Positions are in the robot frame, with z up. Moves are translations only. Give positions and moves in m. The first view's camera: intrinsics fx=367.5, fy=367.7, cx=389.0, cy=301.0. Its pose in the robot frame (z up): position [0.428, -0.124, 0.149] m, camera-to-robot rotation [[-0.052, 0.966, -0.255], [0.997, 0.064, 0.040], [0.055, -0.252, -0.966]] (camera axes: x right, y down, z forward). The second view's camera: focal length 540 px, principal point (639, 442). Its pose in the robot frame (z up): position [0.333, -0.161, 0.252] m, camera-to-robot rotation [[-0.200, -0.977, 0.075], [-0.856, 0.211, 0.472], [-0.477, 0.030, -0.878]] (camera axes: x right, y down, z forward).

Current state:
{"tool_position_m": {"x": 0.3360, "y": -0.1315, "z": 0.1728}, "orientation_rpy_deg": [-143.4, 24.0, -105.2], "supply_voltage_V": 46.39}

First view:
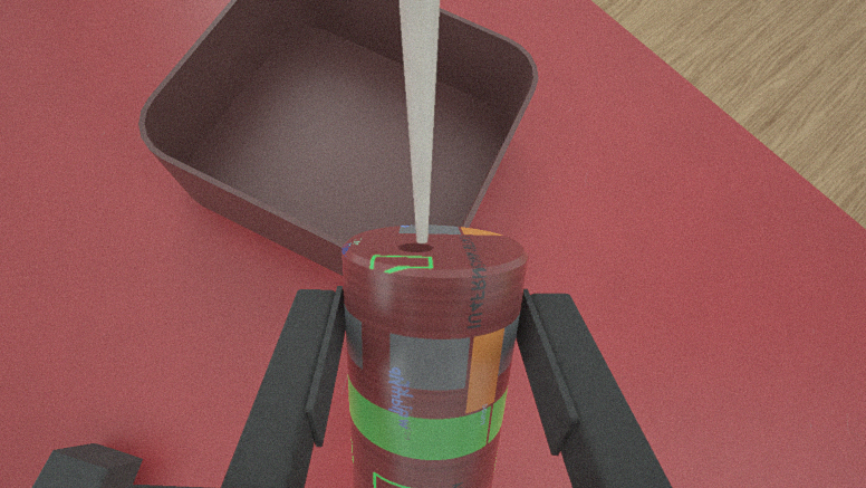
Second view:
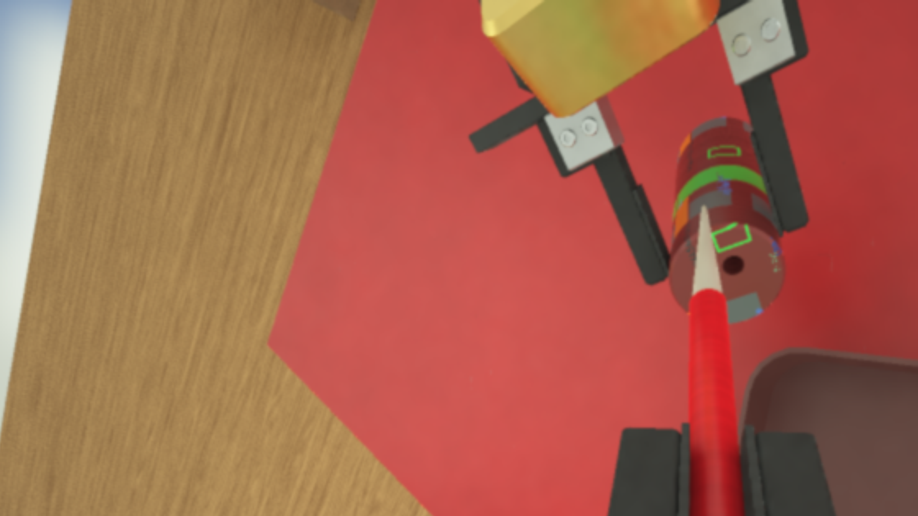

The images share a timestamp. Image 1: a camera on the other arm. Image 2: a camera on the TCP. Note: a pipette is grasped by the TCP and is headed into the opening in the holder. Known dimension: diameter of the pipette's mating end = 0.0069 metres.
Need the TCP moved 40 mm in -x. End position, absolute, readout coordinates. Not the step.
{"x": 0.2960, "y": -0.1315, "z": 0.1728}
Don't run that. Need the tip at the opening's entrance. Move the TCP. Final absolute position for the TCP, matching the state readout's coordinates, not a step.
{"x": 0.3261, "y": -0.1296, "z": 0.1478}
